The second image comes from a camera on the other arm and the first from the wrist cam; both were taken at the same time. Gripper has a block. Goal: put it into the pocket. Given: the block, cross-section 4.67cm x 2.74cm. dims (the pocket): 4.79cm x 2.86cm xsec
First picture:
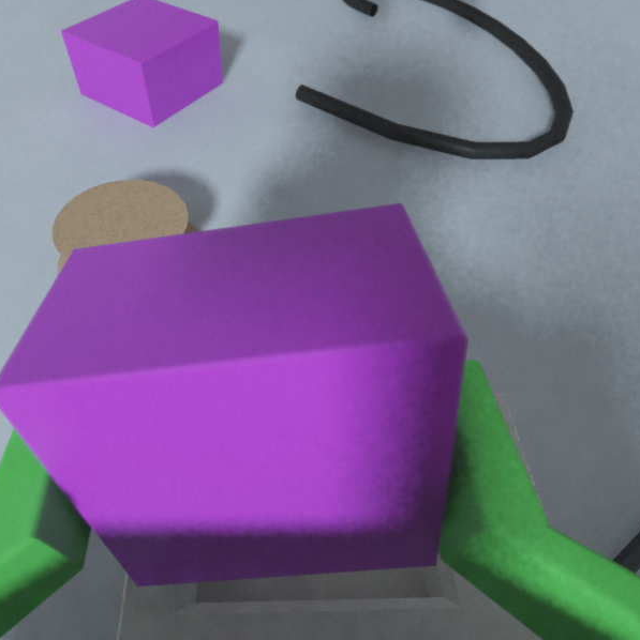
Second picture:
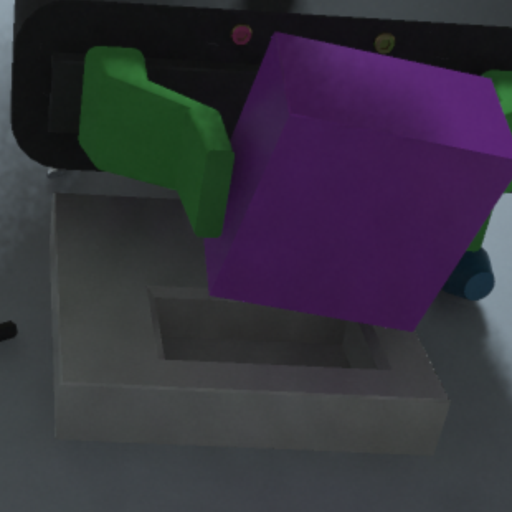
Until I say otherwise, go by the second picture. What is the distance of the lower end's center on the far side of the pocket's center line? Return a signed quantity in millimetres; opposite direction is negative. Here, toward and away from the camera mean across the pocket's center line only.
1.8
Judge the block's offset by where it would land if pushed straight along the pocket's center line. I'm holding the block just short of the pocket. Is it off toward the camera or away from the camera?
It's off away from the camera.
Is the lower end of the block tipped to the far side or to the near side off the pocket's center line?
far side
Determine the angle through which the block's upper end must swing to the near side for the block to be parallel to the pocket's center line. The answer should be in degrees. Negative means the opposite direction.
-11
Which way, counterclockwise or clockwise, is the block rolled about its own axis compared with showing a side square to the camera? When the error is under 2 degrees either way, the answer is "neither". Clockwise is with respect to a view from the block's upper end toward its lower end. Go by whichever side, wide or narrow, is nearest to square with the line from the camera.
counterclockwise
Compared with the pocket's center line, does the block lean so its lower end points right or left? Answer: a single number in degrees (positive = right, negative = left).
-12
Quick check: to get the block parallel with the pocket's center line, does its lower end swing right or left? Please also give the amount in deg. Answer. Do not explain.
12 degrees right
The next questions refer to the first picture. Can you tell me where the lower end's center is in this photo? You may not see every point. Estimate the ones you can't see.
[280, 496]
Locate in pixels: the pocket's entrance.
[312, 517]
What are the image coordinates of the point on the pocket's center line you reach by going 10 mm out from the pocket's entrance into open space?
[316, 502]
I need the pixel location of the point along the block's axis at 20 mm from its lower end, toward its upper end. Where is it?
[262, 426]
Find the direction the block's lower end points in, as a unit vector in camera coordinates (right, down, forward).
[0.15, 0.76, 0.63]
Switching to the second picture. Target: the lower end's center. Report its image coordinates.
[304, 271]
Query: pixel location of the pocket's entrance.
[264, 326]
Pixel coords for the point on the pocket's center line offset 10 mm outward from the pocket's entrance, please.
[271, 287]
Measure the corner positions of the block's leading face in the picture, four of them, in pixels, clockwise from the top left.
[200, 212], [392, 249], [412, 333], [208, 296]
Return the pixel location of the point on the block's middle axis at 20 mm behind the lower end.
[340, 202]
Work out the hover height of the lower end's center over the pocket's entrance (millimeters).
14.3
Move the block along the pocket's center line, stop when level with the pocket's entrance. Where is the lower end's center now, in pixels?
[292, 327]
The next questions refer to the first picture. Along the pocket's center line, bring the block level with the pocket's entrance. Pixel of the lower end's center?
[279, 518]
